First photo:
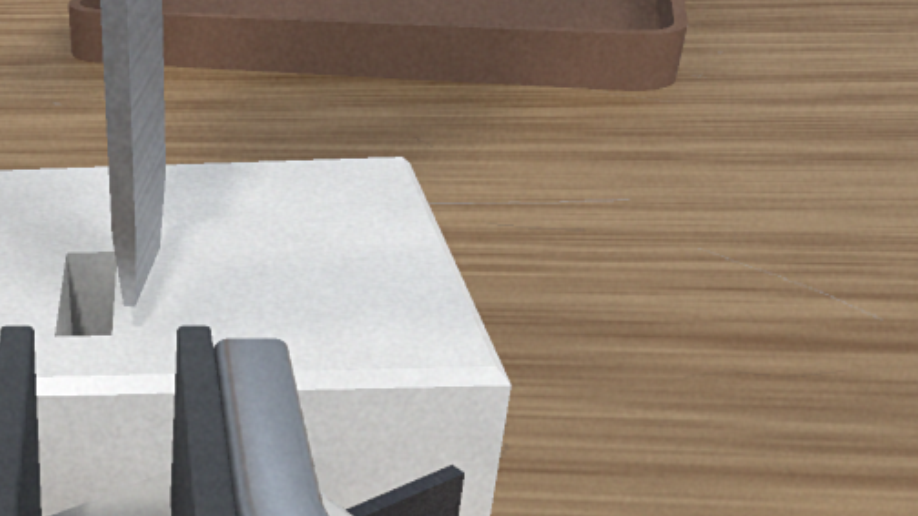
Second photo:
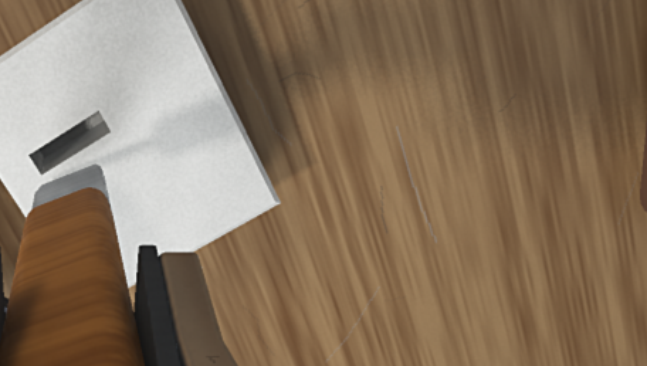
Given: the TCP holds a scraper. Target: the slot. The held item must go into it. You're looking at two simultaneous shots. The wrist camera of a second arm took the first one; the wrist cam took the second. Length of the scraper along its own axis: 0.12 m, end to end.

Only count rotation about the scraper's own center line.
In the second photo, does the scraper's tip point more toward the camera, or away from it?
Away
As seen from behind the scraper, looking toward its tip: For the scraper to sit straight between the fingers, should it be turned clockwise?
Yes
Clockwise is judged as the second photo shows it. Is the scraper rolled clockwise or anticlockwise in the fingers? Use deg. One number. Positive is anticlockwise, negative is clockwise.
+21
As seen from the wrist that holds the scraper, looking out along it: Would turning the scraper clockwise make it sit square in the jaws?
Yes
